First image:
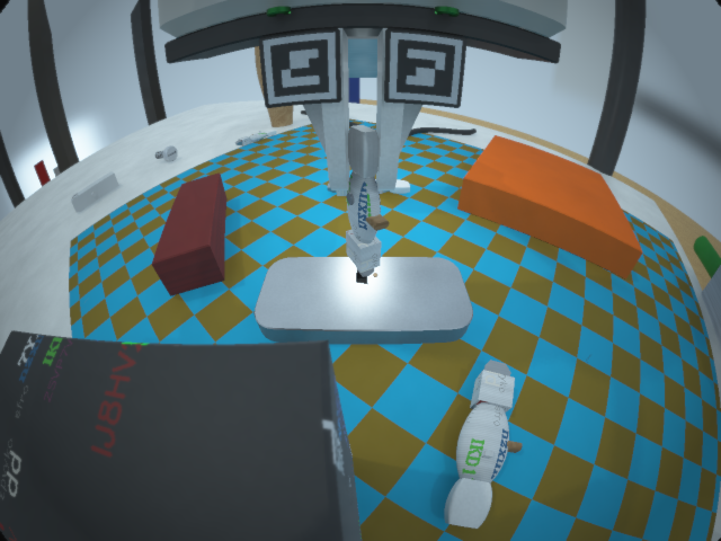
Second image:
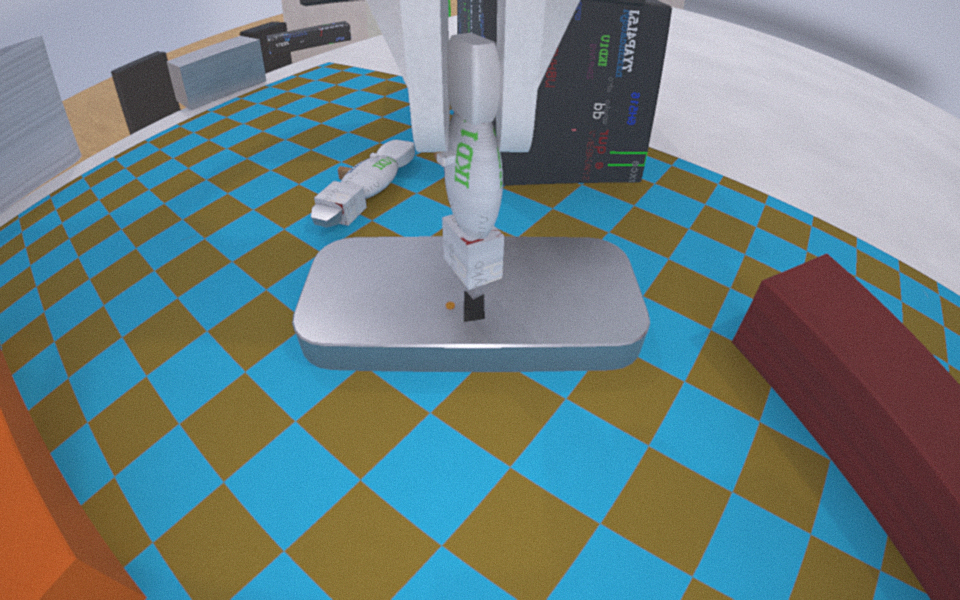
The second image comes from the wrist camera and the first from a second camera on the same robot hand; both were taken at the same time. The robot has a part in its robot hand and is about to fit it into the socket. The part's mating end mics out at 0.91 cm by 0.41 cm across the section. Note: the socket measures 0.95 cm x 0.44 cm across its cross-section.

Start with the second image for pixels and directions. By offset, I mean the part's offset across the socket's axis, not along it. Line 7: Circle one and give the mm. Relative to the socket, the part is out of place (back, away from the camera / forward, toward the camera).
Back, away from the camera, 1.7 mm

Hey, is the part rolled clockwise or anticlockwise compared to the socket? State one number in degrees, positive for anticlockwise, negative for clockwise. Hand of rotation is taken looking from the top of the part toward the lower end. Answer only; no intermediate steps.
28

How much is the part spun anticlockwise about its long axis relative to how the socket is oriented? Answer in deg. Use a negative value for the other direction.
28
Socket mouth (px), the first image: (362, 275)
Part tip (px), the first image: (363, 272)
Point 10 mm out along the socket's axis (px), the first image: (362, 254)
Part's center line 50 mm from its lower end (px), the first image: (363, 132)
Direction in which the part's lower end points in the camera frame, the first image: [0.00, 0.73, 0.68]
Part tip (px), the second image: (472, 289)
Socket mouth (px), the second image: (474, 306)
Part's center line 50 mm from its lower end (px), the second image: (472, 46)
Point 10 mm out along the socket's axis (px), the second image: (474, 269)
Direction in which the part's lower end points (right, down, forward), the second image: [0.00, 0.73, 0.68]
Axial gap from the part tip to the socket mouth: 3.2 mm
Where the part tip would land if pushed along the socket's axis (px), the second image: (472, 300)
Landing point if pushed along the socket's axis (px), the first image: (363, 278)

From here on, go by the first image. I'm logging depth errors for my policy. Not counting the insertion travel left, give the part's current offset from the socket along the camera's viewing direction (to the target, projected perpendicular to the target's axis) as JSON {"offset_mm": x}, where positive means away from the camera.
{"offset_mm": -1.7}
